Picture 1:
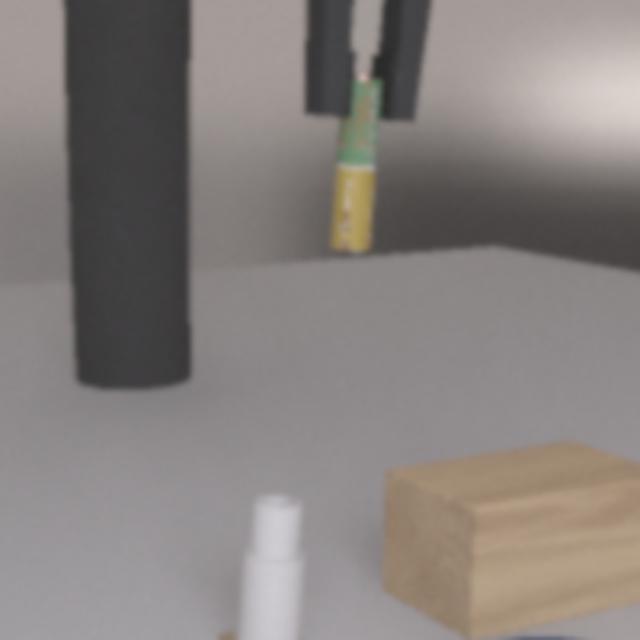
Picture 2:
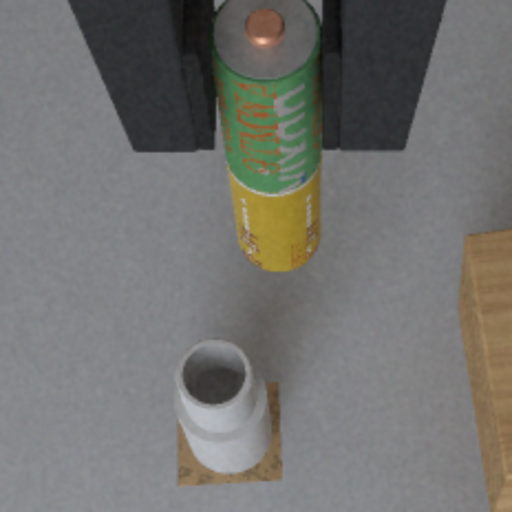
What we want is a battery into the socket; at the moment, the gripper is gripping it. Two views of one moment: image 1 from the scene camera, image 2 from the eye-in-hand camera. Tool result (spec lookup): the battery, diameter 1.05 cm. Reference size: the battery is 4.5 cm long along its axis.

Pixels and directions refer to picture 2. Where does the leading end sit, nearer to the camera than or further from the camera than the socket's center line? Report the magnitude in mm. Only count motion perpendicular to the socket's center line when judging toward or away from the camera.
Nearer, 6.5 mm
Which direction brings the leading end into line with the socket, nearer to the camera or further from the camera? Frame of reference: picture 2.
Further
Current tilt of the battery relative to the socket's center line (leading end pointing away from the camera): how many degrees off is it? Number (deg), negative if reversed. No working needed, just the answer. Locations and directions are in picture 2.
-1
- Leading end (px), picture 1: (349, 248)
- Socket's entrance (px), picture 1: (277, 501)
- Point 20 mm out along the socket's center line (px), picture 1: (282, 433)
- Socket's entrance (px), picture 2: (214, 374)
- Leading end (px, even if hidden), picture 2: (279, 234)
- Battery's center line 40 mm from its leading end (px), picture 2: (267, 57)
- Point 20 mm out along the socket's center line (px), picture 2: (204, 338)
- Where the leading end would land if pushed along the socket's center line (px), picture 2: (290, 395)
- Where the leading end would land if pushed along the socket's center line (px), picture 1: (328, 503)
